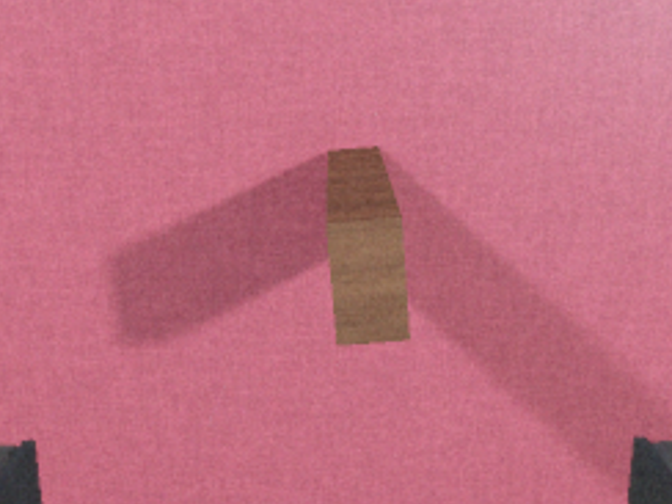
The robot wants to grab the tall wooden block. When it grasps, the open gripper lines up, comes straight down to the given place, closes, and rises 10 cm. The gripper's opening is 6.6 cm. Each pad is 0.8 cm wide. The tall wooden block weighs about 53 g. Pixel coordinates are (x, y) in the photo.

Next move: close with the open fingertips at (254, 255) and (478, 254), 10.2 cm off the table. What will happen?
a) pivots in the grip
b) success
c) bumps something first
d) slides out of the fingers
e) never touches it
b
